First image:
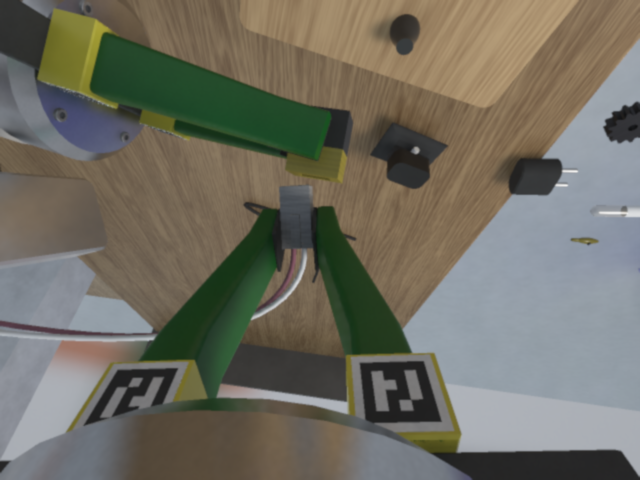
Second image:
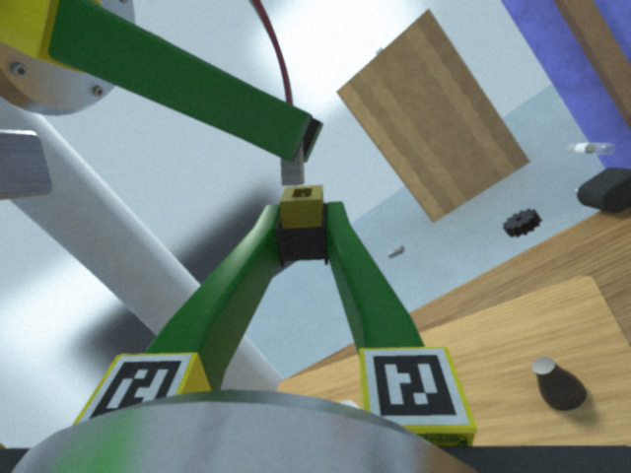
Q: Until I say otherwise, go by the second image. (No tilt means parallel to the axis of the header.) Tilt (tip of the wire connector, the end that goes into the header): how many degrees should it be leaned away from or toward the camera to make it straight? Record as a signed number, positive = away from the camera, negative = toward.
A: 13°
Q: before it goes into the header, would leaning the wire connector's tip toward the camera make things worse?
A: yes
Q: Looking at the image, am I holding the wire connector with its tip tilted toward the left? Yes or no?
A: Yes
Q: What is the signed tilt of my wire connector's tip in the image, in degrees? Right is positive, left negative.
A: -3°
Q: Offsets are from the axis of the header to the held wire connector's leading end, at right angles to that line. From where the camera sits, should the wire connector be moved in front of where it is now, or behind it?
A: behind
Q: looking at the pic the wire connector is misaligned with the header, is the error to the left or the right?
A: to the left
